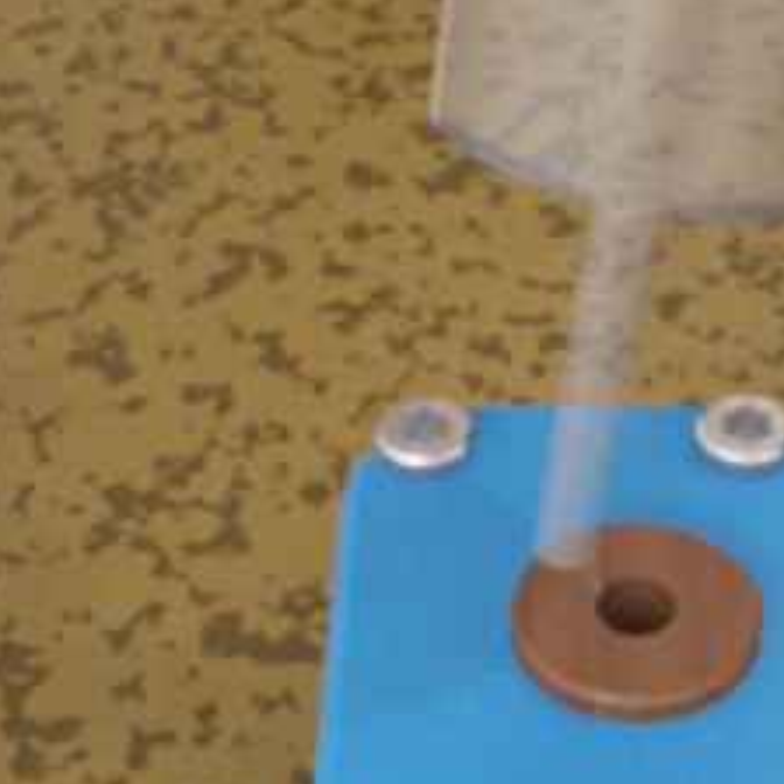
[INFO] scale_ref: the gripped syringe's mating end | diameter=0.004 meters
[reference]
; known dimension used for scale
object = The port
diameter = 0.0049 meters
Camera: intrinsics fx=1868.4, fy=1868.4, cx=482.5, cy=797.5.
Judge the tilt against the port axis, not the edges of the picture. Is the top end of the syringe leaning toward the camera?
No
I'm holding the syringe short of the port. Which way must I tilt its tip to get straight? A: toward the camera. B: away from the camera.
B
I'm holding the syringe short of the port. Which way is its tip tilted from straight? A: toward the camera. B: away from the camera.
A
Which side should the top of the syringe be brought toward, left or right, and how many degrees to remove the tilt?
Left, 9°
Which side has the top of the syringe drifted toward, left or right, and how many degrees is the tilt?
Right, 9°
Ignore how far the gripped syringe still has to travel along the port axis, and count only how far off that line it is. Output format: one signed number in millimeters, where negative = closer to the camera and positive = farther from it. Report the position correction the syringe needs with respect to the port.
2.1
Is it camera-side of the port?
Yes.
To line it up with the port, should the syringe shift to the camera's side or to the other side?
the other side
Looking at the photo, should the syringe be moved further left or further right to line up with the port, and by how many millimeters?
Further right, 4.4 mm
